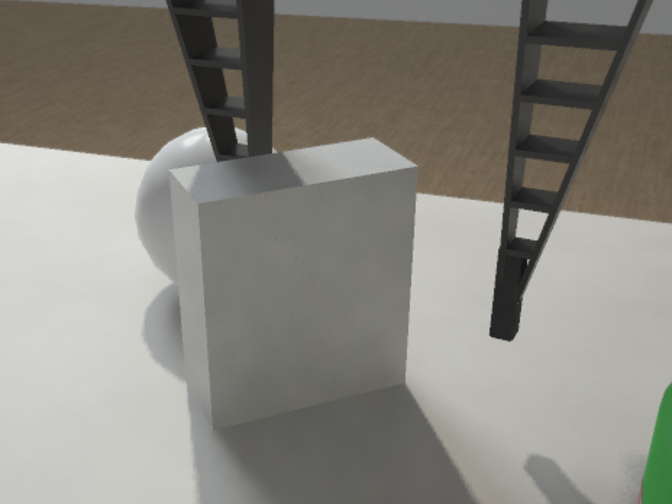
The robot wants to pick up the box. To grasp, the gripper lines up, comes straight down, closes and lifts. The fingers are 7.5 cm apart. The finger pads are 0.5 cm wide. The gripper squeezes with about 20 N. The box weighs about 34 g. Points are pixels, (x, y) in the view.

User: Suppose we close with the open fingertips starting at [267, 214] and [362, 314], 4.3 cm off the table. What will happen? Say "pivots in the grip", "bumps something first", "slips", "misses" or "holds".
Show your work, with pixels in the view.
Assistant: Way in: clear.
The fingers overlap it by 3.0 cm from their tips.
Width at the pads: 2.7 cm
Once gripped, the pads press on it head-on.
Weight: about 34 g
Center of mass: [293, 282], 0.6 cm horizontally from the middle of where it's gripped
The pads can hold that.
Answer: holds
